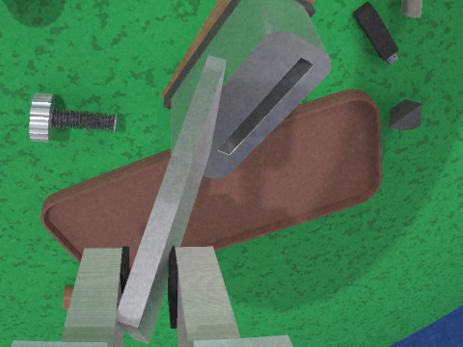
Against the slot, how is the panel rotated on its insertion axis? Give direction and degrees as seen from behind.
Anticlockwise 25°
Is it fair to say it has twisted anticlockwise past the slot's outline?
Yes
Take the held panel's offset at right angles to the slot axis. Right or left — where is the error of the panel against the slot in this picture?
Left
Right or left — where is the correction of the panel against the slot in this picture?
Right
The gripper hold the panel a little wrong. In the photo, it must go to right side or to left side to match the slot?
Right side
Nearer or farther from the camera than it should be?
nearer
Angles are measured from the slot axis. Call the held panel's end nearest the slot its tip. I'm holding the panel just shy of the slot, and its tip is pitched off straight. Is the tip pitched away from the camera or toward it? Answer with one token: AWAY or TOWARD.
TOWARD
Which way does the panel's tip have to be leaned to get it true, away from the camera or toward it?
Away
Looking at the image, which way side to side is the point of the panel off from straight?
Right
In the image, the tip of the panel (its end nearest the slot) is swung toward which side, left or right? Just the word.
right
